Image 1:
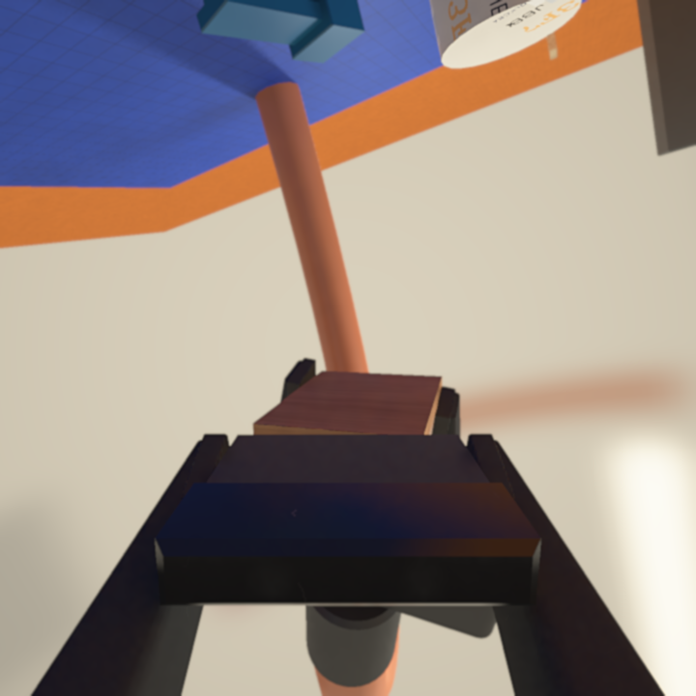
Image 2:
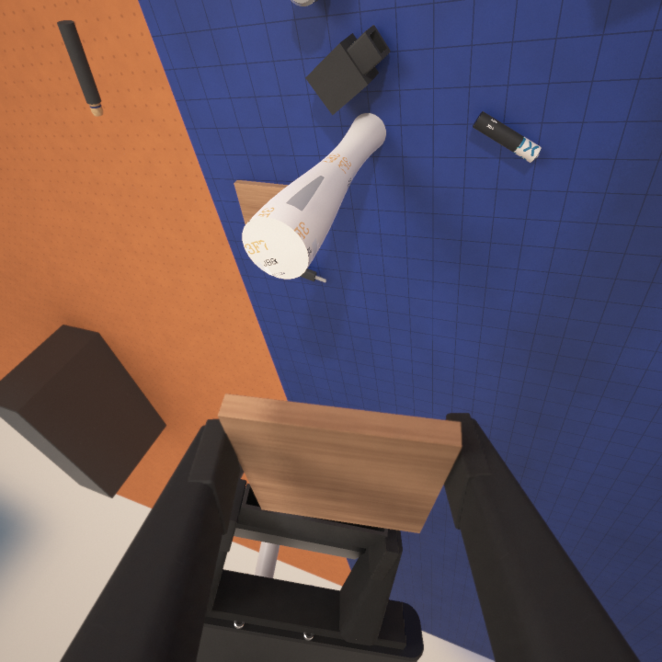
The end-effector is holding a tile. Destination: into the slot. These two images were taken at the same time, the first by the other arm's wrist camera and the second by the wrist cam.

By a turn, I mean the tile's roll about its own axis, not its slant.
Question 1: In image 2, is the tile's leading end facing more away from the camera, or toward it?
away

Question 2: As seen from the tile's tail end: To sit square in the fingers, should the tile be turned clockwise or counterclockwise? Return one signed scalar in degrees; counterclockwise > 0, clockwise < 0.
+9.4

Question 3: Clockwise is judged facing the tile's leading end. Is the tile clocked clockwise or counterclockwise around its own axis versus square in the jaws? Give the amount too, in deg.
counterclockwise, 9.4°
